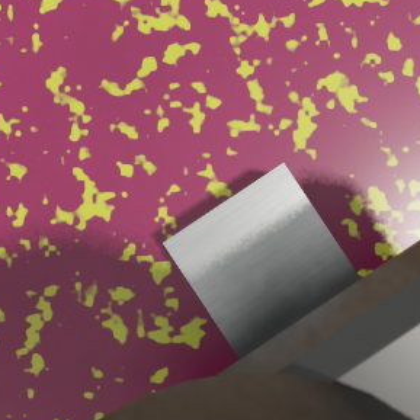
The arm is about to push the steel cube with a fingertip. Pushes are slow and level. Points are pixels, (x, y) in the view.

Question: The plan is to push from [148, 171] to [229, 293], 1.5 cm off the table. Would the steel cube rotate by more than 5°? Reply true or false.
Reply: true
